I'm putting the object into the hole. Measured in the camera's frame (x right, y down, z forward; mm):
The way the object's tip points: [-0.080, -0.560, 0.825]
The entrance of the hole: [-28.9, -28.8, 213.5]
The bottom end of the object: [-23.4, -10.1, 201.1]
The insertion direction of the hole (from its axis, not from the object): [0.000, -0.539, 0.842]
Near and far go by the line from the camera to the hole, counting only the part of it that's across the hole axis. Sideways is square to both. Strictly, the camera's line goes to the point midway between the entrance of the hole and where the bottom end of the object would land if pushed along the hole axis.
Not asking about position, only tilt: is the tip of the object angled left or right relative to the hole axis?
left
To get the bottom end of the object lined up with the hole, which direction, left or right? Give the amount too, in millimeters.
left, 7.7 mm
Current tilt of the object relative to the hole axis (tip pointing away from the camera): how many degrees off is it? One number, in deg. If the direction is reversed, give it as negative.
0
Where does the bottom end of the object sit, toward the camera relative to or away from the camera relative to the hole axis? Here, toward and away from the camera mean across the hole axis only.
away
